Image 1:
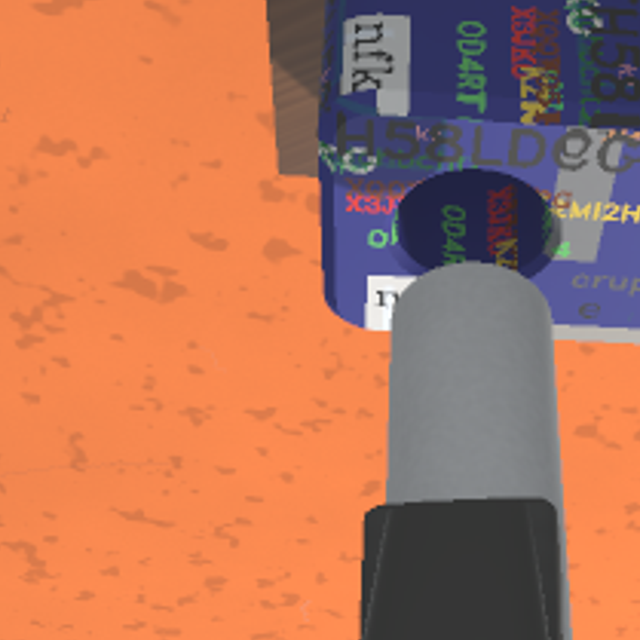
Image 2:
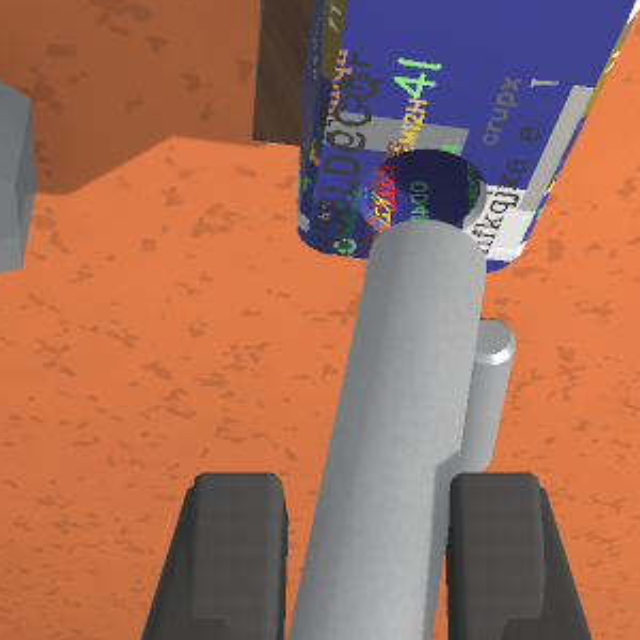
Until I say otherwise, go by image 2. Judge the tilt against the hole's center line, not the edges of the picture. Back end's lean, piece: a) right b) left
b

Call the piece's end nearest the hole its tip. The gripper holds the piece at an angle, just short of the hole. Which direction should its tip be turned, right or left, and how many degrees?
Left, 9 degrees

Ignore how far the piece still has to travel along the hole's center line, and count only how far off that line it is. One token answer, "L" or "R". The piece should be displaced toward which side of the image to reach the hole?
L

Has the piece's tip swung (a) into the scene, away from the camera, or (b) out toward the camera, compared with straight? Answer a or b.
a

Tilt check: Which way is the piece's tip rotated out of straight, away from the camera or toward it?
The tip is rotated 3° away from the camera.
